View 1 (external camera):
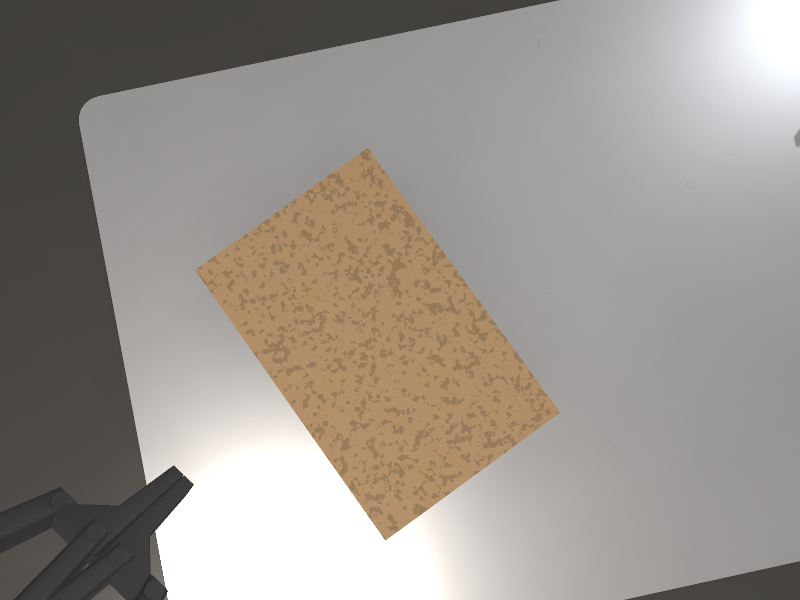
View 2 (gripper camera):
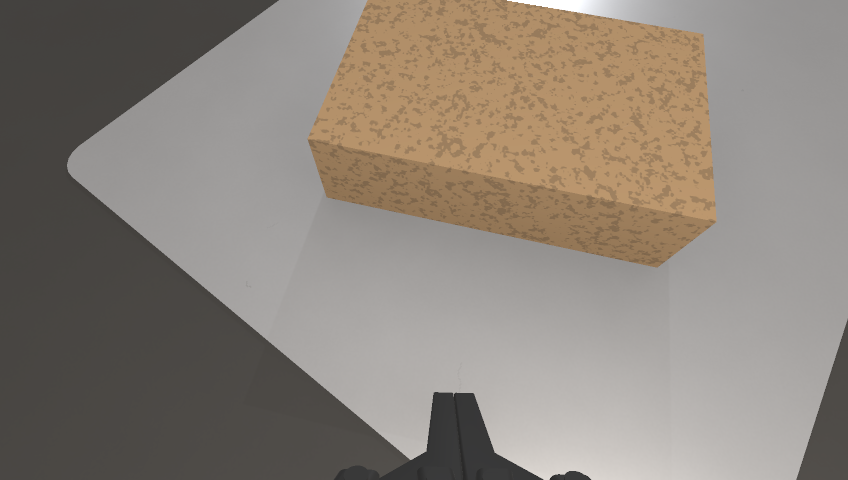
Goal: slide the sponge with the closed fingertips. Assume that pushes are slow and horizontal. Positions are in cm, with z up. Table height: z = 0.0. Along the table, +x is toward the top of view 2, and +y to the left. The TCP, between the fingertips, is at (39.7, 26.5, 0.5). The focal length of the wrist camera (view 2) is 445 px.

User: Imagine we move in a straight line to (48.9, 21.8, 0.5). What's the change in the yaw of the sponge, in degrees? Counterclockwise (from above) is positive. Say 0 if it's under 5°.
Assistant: 36

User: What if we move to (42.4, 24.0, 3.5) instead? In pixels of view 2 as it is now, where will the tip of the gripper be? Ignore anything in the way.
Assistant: (571, 273)
